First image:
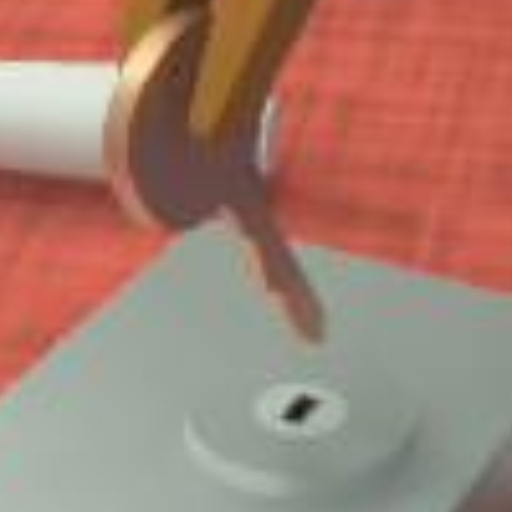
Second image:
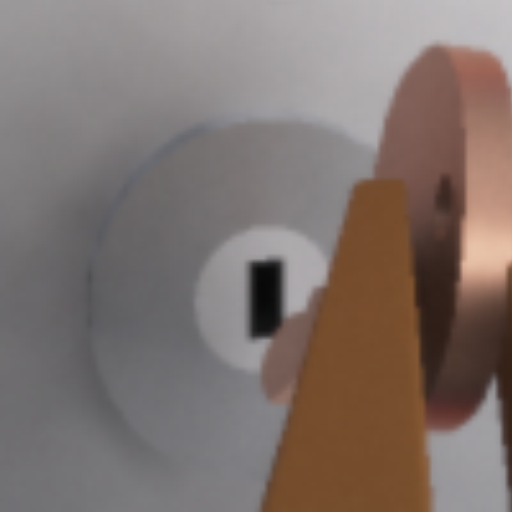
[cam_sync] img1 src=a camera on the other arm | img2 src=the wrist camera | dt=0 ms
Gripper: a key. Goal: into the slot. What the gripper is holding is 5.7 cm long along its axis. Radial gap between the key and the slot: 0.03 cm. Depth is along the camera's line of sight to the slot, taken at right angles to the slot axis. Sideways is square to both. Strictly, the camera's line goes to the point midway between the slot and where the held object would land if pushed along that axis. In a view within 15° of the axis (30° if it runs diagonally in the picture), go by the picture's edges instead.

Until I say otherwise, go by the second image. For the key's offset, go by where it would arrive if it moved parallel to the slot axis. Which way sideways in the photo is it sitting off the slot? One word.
left

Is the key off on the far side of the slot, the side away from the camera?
Yes

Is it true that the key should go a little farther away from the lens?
No

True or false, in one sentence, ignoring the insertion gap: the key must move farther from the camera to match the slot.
False, it must not move farther from the camera.

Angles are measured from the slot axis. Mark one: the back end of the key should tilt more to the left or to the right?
left

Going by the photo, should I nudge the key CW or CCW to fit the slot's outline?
Nudge it 9° CCW.

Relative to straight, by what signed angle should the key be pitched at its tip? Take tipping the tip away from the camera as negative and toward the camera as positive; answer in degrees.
+25°

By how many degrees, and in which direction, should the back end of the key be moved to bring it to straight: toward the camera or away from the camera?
25°, away from the camera

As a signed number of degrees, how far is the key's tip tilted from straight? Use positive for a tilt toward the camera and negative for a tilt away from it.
-25°
